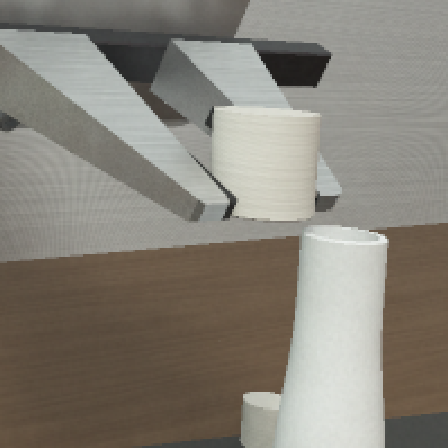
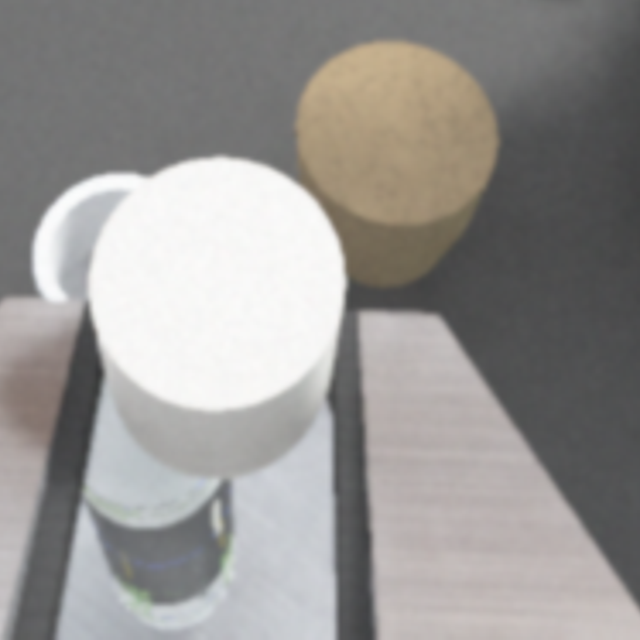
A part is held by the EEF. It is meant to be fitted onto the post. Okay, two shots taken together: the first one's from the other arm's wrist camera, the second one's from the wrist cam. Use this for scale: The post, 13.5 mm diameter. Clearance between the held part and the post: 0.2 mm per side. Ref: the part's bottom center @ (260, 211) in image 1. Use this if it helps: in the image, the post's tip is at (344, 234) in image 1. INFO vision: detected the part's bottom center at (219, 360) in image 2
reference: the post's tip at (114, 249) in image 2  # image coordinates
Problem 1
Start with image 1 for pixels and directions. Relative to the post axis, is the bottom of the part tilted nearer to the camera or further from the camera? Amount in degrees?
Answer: 0 degrees
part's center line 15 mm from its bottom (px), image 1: (266, 120)
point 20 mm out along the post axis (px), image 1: (353, 110)
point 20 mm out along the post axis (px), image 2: (92, 134)
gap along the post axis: 2.4 mm
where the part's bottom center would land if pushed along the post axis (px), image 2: (219, 371)
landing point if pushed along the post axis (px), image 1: (259, 226)
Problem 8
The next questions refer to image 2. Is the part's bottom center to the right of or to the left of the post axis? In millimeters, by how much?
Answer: right, 7.1 mm
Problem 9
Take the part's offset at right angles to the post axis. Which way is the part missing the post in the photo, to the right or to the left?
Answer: It's missing it to the right.
